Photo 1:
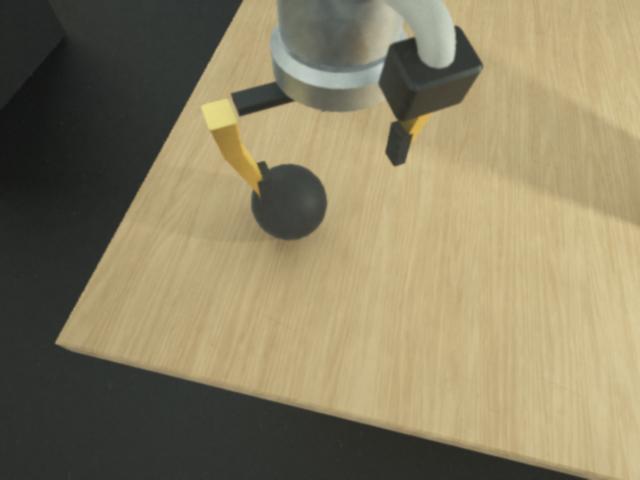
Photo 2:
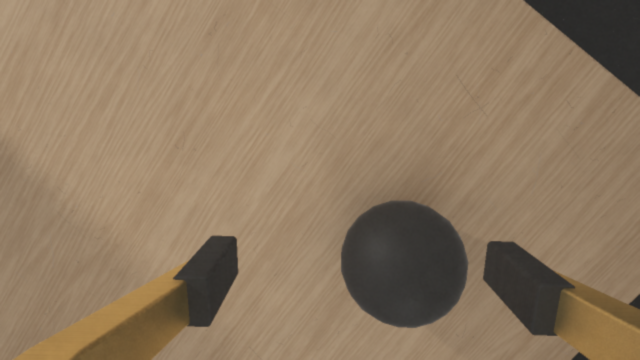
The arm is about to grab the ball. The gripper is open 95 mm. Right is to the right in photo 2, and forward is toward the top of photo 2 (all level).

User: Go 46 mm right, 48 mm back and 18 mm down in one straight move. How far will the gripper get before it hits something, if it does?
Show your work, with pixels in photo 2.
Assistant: Path of the gripper's tip: (360, 258) to (452, 336)
Height above the table: 88 mm to 70 mm
Nothing is in the way.
Answer: All the way
